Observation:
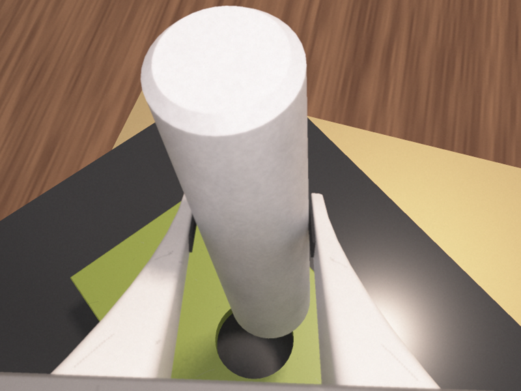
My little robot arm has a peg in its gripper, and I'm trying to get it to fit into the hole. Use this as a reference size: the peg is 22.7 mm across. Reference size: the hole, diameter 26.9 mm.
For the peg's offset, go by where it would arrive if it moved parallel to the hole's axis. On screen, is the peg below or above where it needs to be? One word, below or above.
above
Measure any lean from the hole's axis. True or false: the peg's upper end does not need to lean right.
false
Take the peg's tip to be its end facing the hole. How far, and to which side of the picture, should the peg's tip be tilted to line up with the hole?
3° to the left
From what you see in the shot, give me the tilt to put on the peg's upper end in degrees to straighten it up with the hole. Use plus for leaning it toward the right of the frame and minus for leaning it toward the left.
3°
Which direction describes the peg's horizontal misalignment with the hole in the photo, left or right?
Right
